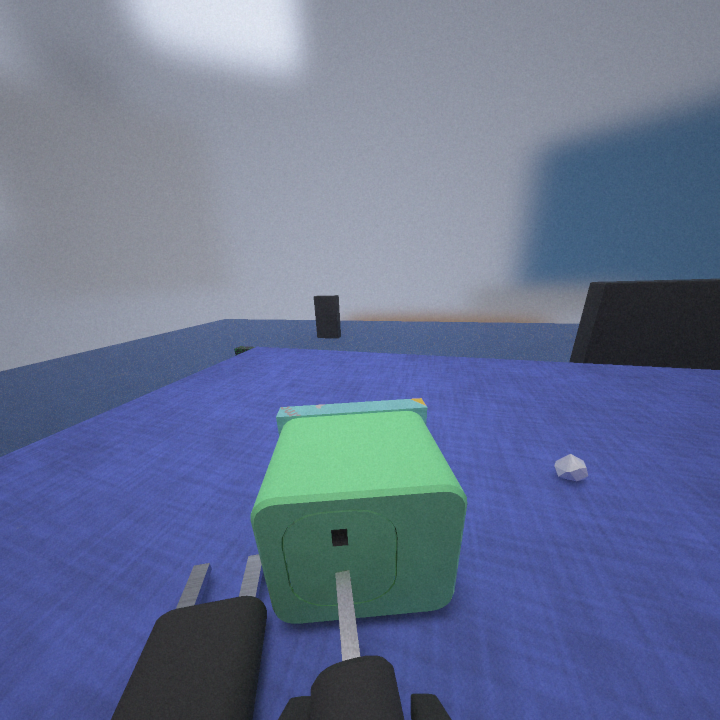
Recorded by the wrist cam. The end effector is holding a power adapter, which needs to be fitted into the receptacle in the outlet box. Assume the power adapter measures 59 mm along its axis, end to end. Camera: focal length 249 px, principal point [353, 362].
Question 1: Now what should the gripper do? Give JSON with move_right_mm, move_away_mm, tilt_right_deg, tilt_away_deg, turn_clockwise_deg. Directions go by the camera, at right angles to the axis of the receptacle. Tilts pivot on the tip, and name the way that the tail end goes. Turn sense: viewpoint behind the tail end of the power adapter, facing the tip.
{"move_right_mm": -0.5, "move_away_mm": -7.6, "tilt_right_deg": -6, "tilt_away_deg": -2, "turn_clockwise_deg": -1}
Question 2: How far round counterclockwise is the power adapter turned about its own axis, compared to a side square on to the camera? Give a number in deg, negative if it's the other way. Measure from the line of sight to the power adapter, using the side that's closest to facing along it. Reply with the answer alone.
-1
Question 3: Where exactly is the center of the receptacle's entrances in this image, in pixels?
[341, 562]
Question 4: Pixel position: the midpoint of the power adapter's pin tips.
[343, 598]
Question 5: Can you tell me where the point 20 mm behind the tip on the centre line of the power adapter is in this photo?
[354, 703]
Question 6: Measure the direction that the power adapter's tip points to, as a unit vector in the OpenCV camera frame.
[-0.16, -0.37, 0.92]
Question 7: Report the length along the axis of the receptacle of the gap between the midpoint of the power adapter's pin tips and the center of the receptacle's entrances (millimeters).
5.5 mm
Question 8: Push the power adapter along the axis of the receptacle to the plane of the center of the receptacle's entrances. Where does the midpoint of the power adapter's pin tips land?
[343, 577]
